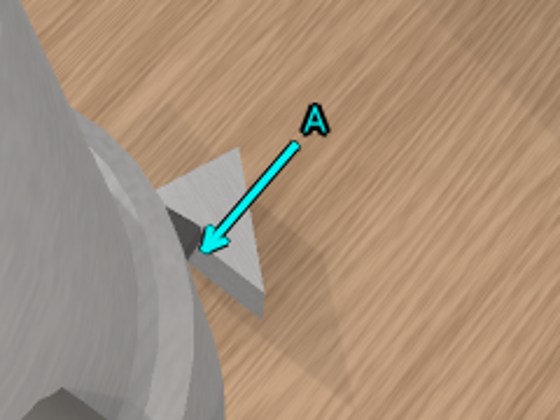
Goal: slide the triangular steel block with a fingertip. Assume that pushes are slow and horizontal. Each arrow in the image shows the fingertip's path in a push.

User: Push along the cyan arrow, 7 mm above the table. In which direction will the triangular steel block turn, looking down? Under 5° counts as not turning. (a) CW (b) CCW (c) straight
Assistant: b
